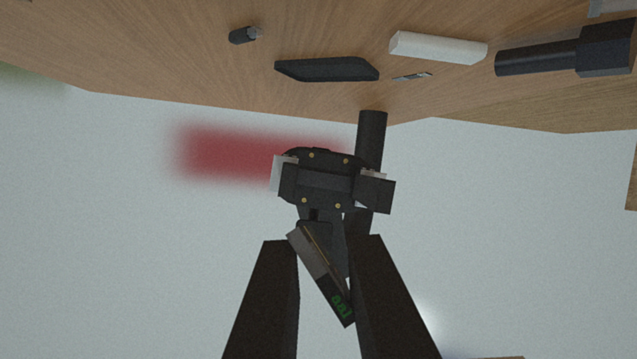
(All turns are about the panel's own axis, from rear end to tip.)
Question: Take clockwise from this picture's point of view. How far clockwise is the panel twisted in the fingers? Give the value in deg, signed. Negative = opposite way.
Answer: -30
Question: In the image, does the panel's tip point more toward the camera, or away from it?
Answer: away
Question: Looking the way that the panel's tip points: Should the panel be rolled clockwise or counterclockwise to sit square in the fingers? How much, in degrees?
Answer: clockwise, 30°
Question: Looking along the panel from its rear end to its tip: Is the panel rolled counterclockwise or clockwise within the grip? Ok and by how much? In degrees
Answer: counterclockwise, 30°
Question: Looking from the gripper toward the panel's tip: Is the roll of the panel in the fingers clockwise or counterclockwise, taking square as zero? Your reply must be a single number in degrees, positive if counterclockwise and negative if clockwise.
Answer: 30
